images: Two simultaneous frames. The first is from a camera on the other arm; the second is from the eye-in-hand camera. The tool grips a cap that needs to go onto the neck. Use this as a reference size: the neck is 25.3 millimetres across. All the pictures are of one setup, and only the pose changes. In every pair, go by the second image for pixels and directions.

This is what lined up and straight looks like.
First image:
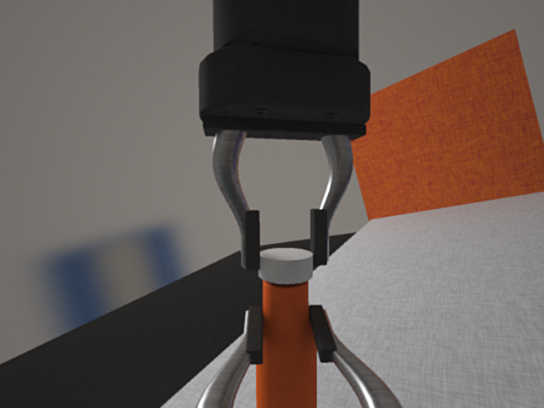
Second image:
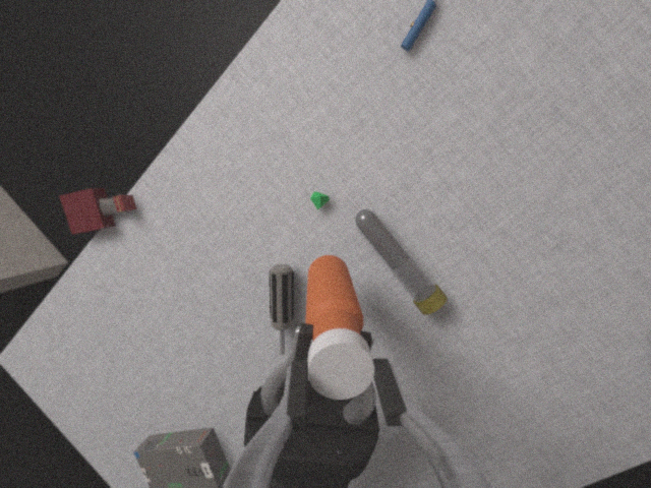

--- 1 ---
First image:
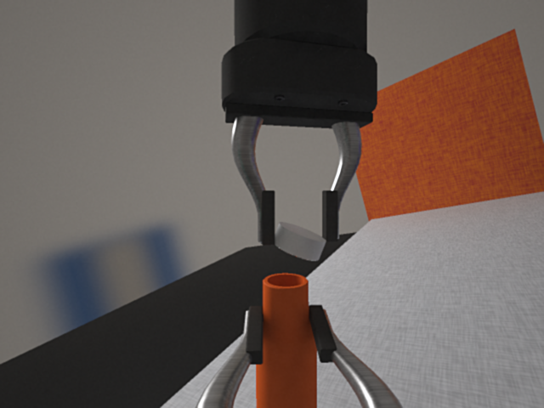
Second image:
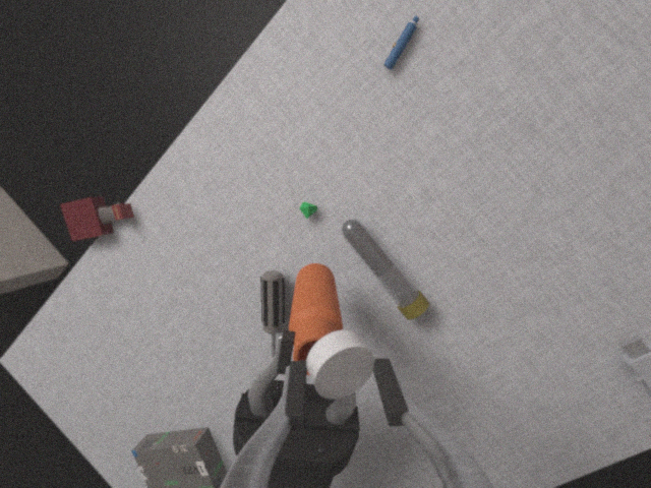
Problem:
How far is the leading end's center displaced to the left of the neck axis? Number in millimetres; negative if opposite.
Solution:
-10
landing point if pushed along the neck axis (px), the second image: [333, 338]

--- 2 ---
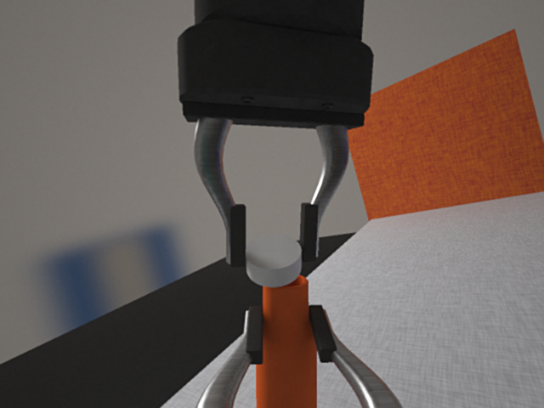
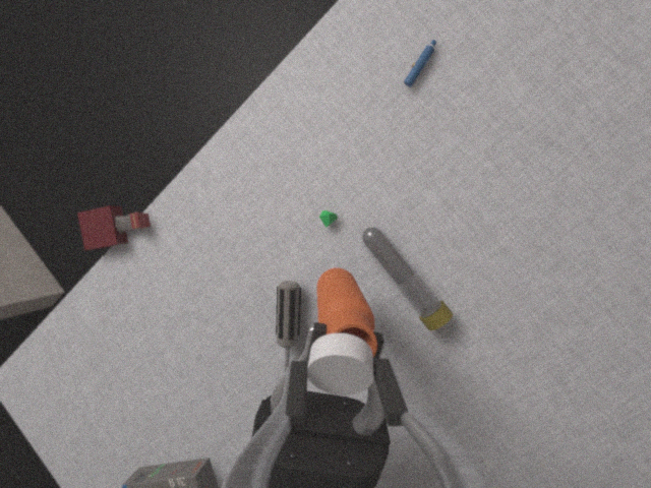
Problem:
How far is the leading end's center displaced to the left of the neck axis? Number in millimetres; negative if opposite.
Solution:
6
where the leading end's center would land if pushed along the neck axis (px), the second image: [340, 346]
